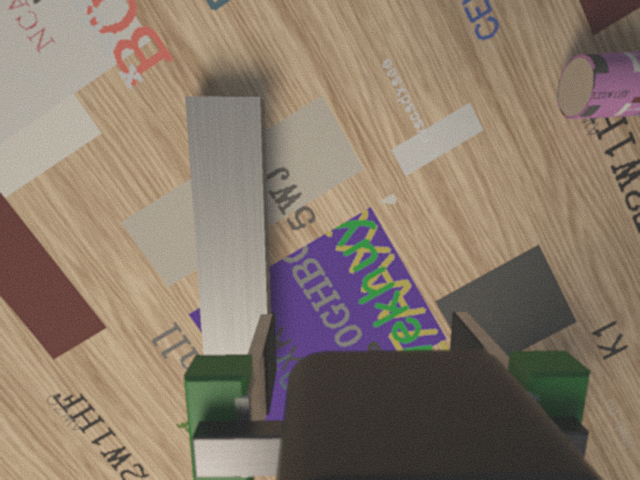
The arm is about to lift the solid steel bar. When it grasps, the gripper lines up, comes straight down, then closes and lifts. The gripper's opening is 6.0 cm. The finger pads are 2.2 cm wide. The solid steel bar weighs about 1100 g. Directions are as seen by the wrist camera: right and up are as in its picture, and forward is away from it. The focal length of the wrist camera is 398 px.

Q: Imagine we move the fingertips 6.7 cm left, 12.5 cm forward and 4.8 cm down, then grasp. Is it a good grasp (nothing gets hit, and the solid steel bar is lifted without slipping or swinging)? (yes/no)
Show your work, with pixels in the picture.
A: Open fingertips: [195, 366] and [286, 365]
Their height above the table: 0.8 cm
Way in: clear.
The fingers overlap it by 1.2 cm from their tips.
Width at the pads: 3.9 cm
Once gripped, the pads press on it head-on.
Weight: about 1100 g
Center of mass: [234, 249], 8.1 cm horizontally from the middle of where it's gripped
That's more twist than the pads can resist.
Answer: no
